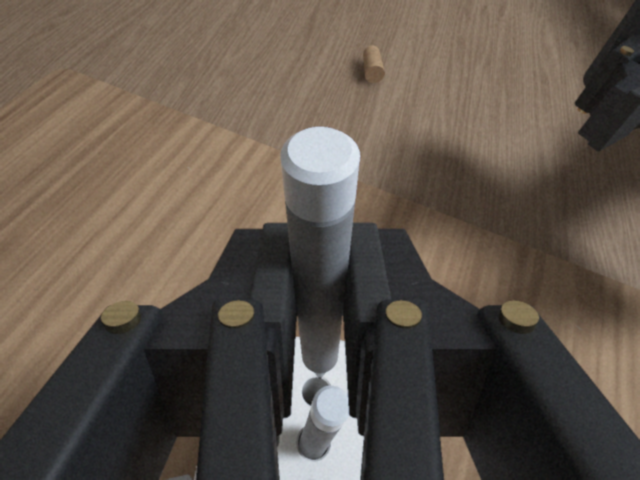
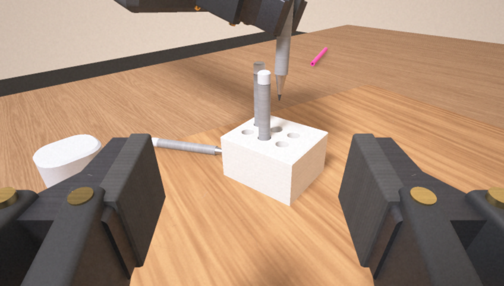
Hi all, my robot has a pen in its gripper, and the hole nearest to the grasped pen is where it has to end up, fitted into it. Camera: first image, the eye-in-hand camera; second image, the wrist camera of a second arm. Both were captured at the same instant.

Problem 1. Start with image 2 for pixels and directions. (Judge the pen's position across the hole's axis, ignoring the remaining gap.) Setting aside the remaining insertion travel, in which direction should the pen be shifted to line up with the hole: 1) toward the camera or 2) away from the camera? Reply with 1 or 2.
1
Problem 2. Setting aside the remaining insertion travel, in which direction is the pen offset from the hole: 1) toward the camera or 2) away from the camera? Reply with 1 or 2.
2
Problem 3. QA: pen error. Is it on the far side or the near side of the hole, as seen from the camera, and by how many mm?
Far side, 4.1 mm
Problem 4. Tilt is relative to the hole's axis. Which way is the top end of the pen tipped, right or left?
It's tipped right.
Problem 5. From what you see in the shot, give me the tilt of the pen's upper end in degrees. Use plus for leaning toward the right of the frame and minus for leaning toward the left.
3°
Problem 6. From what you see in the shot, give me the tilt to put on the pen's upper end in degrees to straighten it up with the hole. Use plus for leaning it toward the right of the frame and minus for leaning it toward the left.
-3°
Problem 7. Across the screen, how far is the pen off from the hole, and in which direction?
3.3 mm to the left
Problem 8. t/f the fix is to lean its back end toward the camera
true
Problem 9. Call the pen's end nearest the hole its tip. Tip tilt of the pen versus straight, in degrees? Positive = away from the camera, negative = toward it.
-5°
